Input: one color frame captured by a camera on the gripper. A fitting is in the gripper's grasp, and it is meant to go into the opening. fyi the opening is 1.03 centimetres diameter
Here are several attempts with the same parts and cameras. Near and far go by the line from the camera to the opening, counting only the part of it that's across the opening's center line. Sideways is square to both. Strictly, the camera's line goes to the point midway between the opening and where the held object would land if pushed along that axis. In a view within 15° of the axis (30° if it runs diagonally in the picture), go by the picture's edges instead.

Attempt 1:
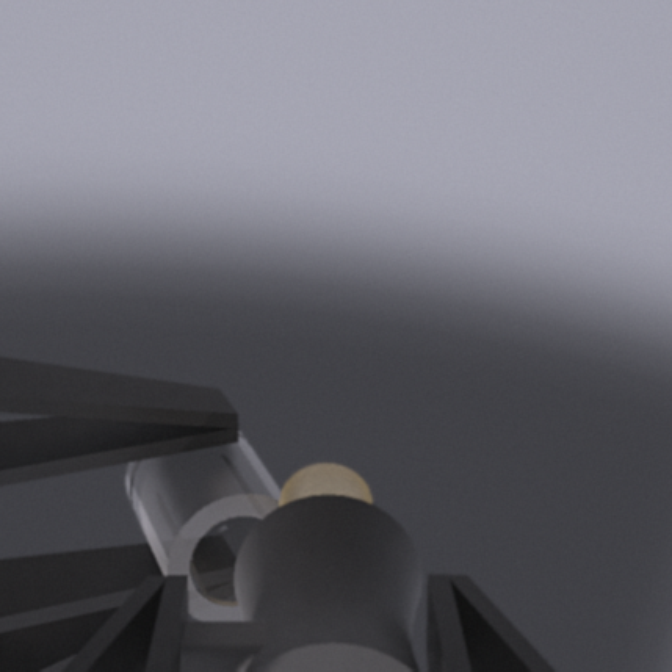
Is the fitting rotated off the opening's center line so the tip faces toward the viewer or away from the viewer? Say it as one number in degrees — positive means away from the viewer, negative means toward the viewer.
9.9
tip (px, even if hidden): (325, 500)

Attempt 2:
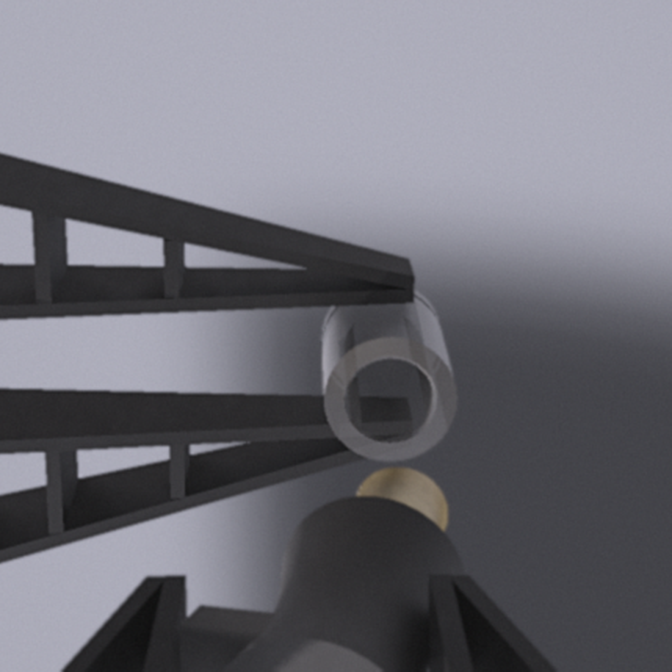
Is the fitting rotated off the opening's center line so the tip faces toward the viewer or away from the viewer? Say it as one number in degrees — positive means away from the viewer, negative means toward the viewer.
2.4
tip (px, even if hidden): (403, 505)

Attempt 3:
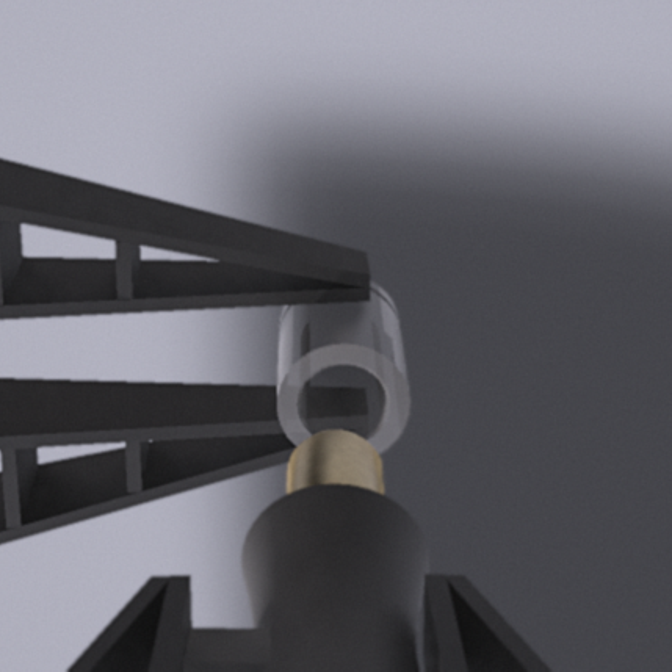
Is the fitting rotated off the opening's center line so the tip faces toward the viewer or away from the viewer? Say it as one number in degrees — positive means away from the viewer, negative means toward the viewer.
-3.3
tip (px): (335, 464)

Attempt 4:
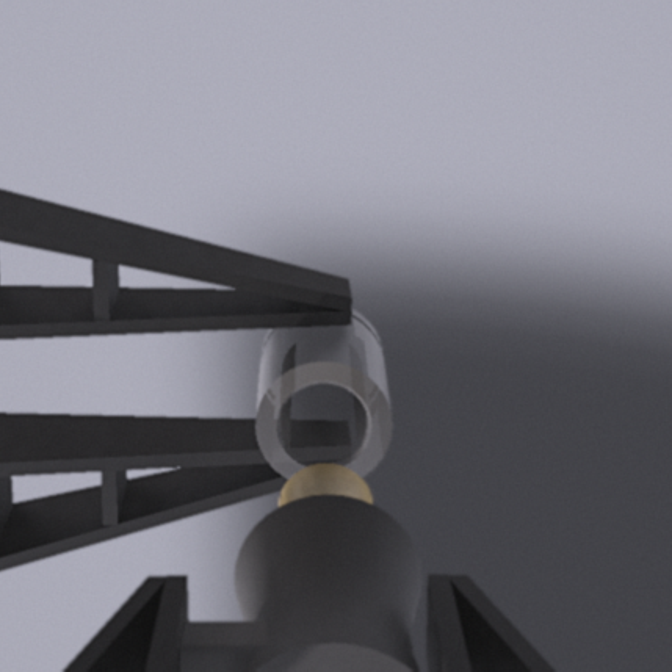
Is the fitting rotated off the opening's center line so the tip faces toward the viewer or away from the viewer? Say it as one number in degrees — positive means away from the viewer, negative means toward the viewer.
0.0
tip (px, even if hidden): (325, 500)

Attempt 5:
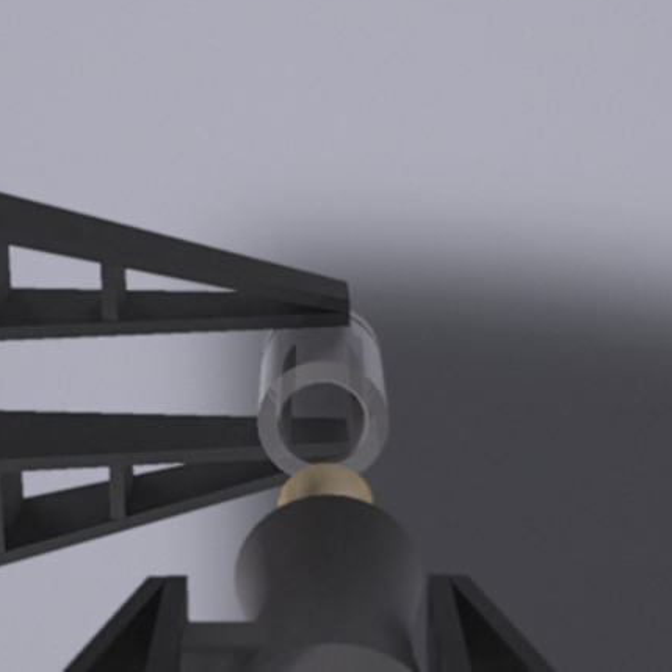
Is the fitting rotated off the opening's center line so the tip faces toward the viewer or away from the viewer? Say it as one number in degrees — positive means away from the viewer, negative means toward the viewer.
0.0
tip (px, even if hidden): (325, 500)

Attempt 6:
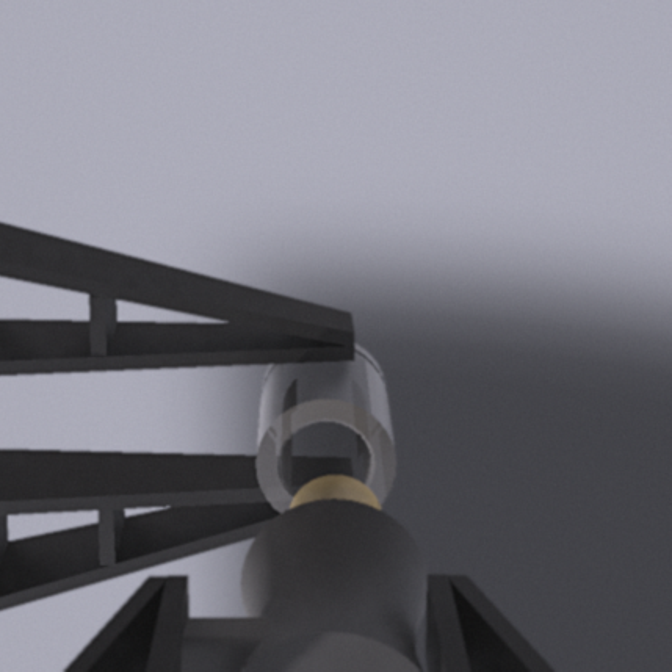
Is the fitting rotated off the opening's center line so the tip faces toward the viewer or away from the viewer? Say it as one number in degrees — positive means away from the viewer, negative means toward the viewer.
2.2
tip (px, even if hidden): (335, 513)

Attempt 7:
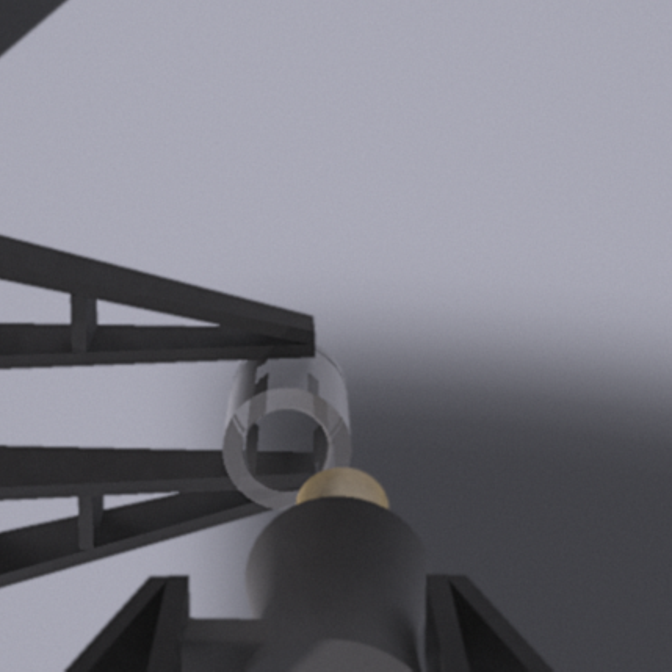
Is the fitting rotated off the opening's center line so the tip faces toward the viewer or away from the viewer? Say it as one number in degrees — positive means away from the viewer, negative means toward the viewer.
-2.4
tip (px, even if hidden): (342, 505)
